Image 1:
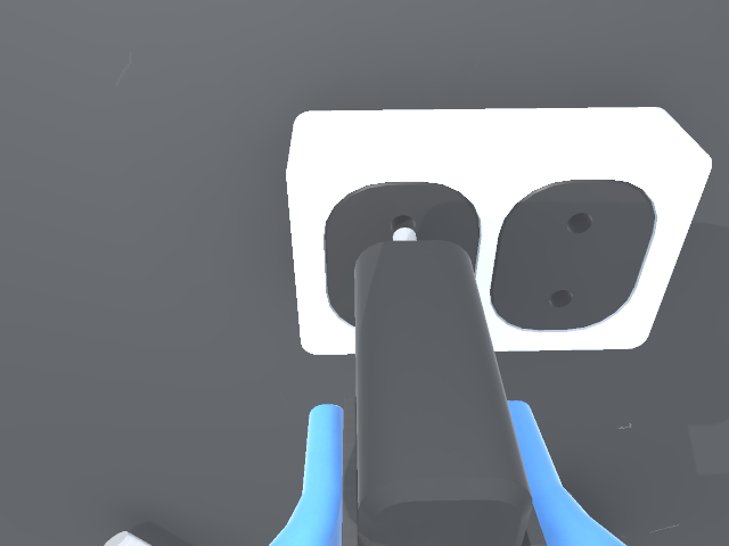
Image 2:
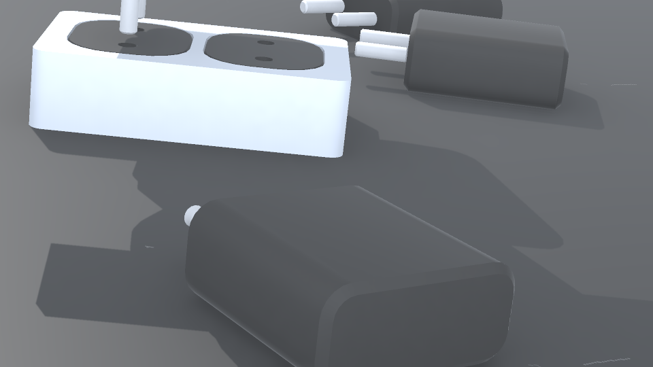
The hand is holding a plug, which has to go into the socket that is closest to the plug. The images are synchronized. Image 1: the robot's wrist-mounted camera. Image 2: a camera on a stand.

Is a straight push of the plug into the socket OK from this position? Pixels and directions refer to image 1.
Yes. It's lined up and straight, so slide it straight in.
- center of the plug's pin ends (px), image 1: (402, 275)
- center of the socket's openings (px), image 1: (401, 265)
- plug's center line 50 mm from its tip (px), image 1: (428, 505)
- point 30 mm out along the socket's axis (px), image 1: (414, 376)
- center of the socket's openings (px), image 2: (131, 37)
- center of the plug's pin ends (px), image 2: (132, 25)
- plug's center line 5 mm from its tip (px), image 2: (133, 5)
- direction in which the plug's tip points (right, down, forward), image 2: [-0.10, 0.95, 0.30]
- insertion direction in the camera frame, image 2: [-0.11, 0.95, 0.30]
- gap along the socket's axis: 3.1 mm
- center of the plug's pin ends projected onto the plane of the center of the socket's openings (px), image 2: (131, 37)
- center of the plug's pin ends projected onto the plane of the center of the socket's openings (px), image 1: (401, 265)
